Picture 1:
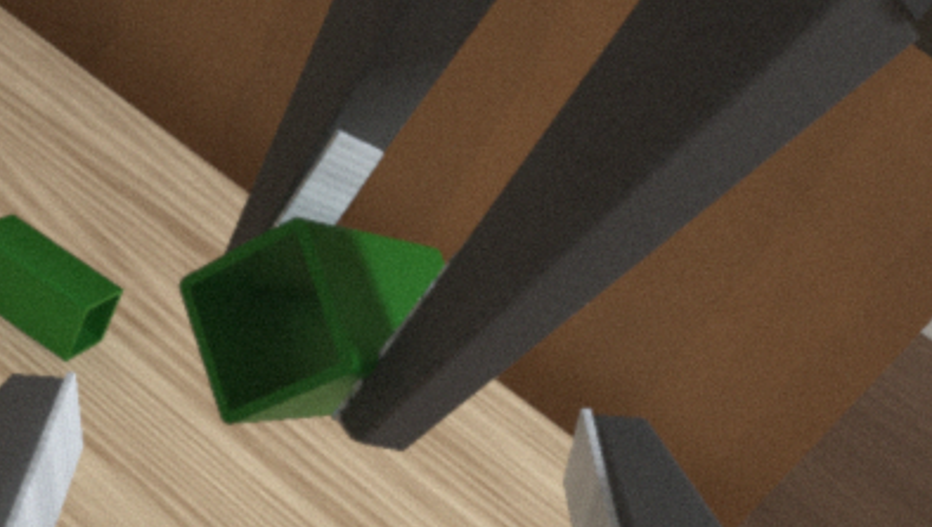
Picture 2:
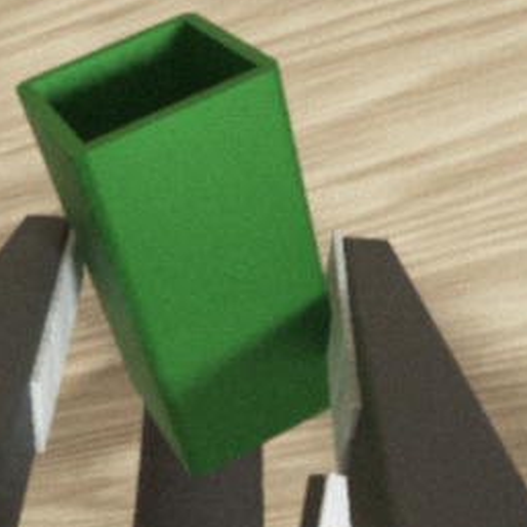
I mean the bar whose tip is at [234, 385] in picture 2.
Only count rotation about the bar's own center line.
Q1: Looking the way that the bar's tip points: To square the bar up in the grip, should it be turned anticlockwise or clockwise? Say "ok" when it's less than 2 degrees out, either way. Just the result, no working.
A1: clockwise
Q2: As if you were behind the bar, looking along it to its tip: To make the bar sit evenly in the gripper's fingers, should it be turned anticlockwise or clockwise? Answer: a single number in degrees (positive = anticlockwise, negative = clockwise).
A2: -27.7
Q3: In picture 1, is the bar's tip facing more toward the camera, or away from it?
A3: toward
